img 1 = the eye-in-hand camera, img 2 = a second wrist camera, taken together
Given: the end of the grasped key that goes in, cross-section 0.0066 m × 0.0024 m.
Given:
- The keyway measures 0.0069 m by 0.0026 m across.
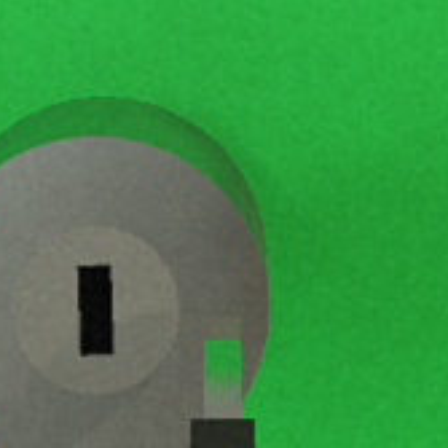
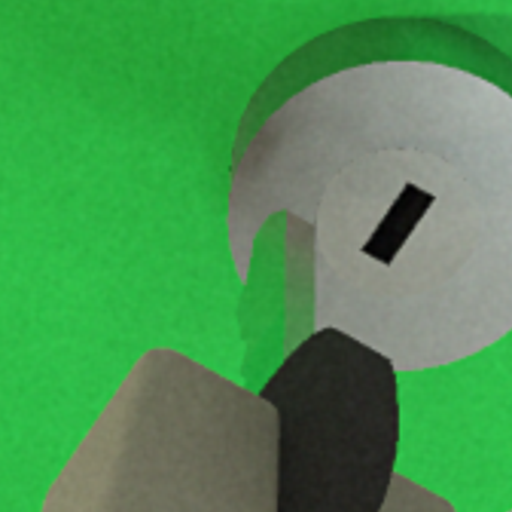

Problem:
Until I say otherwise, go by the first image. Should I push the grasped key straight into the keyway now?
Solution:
No. Move the grasped key 9.4 mm left and 3.0 mm farther from the camera. Then slide it straight in.
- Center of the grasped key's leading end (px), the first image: (222, 331)
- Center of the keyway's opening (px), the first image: (95, 310)
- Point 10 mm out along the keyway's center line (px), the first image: (85, 377)
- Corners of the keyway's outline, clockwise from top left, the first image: (77, 265), (111, 264), (114, 354), (80, 356)
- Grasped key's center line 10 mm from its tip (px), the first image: (222, 405)
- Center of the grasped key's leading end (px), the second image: (275, 233)
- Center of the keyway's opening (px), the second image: (397, 224)
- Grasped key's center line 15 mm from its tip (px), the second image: (273, 337)
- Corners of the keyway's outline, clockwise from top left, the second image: (407, 180), (436, 197), (388, 266), (360, 250)
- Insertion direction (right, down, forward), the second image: [0.00, -0.59, 0.81]
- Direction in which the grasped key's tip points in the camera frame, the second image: [0.00, -0.59, 0.81]
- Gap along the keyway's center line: 8.0 mm
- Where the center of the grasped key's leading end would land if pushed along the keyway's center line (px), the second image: (276, 184)
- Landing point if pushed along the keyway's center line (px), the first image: (222, 279)
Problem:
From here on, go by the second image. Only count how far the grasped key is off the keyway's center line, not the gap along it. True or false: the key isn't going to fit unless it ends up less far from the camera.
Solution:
False
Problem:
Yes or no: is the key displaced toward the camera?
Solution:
Yes
